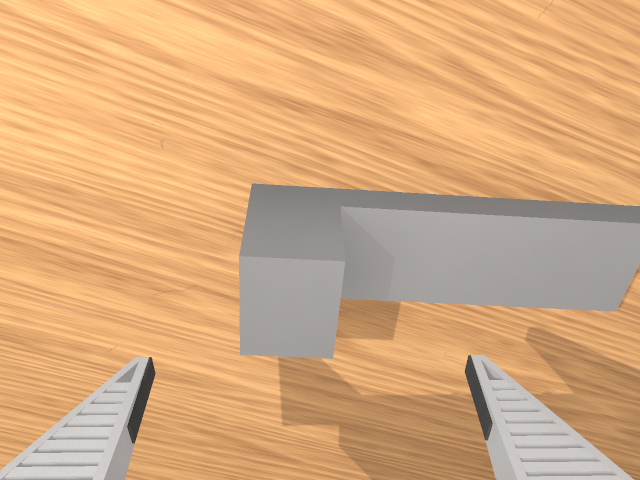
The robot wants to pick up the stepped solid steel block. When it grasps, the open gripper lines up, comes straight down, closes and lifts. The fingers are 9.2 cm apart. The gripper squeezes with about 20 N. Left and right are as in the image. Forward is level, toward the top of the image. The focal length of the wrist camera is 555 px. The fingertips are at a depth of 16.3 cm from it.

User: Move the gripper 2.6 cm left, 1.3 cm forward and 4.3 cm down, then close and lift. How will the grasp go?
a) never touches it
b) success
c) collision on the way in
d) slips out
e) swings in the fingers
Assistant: b
